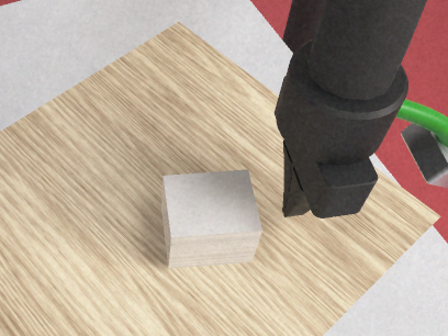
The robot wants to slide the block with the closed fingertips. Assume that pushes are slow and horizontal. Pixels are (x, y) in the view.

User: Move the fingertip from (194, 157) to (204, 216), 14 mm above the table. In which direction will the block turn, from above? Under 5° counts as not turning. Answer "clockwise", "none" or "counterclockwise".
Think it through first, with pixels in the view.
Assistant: In the view, it goes mostly down.
The center of mass is at (208, 219). Projected to the push's height, it's at (206, 227).
The push's line passes through the center of mass.
Pushing down, through the center of mass, slides it with almost no turn.
Answer: none
